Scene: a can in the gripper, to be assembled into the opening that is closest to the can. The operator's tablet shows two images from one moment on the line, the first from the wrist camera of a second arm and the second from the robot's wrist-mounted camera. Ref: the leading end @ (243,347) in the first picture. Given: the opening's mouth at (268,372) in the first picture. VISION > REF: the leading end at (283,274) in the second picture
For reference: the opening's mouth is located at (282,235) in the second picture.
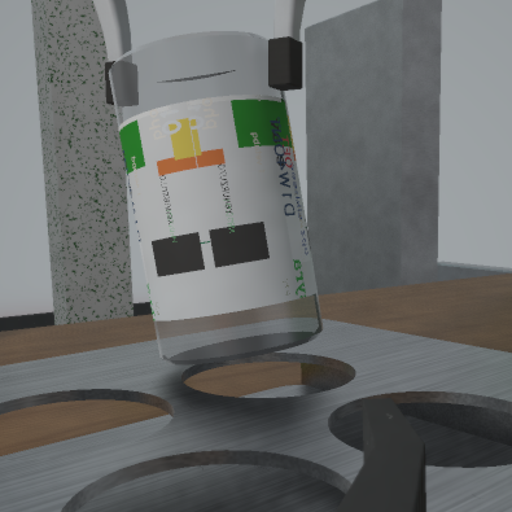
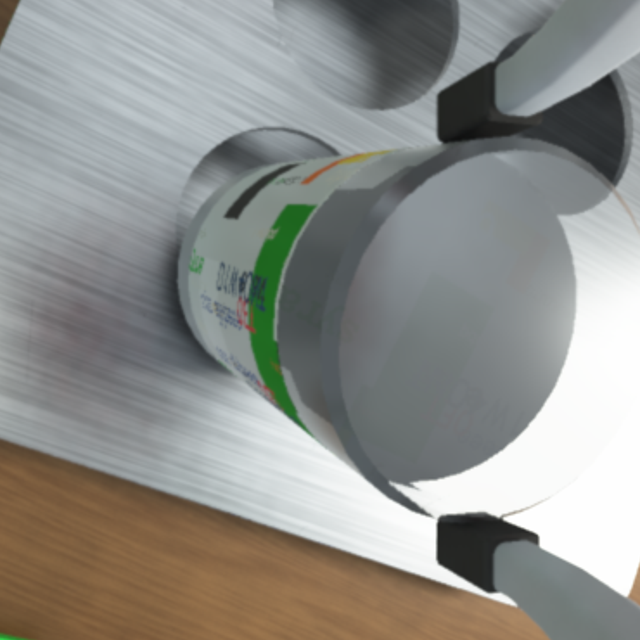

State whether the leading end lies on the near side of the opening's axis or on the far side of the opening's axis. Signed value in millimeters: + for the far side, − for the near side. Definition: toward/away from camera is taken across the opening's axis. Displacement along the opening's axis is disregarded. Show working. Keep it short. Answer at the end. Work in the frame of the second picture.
The second picture: leading end at (283,274), opening at (282,235)
The first picture: leading end at (243,347), opening at (268,372)
Let g be the gap along the axis, d the offset away from the second picture's camera, and s the offset downward in the second picture
s ≈ 10.8 mm
In the second picture it looks -3.3 mm out along the axis: 0.35 g + 0.93 d - 0.06 s = -3.3
In the first picture it looks 9.5 mm out along the axis: 0.97 g - 0.25 d + 0.06 s = 9.5
Solving: g = 7.6 mm, d = -5.7 mm
Answer: -5.7
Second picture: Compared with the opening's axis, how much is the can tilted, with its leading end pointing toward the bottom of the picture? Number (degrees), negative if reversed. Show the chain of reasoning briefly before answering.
Leading end at (283,274)
50 mm back along its center line: (358,296)
If it were straight, that would be at (360,258)
The difference has a component of 36.2 px toward the bottom of the picture
At about 4.61 px/mm, that's 36.2 / 4.61 = 7.9 mm
Its tail end leans asin(7.9 / 50) = 9° that way, so its leading end points toward the top of the picture
Answer: -9
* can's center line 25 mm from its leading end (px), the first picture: (231,279)
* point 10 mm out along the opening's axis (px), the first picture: (268,345)
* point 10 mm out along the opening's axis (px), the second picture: (294,231)
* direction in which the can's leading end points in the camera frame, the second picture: [-0.34, -0.18, 0.92]
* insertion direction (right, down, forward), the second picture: [-0.35, -0.02, 0.94]
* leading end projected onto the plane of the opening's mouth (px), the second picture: (274,276)
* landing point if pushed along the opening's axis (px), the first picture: (243,367)
